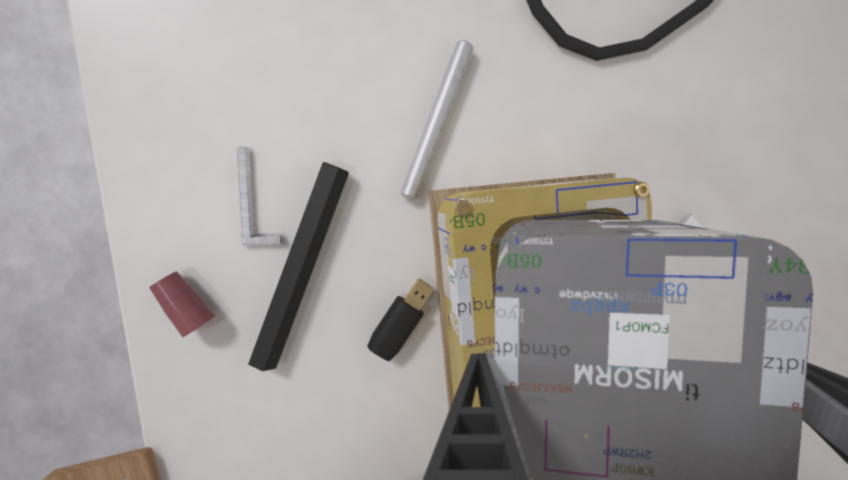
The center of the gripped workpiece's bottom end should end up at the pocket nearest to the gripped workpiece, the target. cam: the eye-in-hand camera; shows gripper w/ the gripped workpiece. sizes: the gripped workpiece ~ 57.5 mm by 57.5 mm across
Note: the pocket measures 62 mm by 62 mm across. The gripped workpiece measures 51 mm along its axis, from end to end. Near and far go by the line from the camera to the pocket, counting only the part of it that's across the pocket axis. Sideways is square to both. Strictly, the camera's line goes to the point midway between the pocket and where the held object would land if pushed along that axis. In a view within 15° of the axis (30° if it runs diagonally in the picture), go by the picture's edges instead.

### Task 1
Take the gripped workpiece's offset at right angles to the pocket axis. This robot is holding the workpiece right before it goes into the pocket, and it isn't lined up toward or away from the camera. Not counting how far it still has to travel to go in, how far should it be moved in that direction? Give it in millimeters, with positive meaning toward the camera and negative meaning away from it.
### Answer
-10.0 mm

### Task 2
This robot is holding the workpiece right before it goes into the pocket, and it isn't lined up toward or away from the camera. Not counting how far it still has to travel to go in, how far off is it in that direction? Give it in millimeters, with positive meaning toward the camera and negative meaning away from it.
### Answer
+10.0 mm

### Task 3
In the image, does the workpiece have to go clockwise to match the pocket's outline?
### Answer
No.

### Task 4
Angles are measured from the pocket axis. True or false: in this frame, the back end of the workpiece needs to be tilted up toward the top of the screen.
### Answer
True

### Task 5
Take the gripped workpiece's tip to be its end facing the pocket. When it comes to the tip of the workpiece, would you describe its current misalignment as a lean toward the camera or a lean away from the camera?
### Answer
Away

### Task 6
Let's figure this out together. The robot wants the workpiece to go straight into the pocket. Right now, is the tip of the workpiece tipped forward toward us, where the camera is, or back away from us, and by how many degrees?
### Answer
Back away from us, 17 degrees.
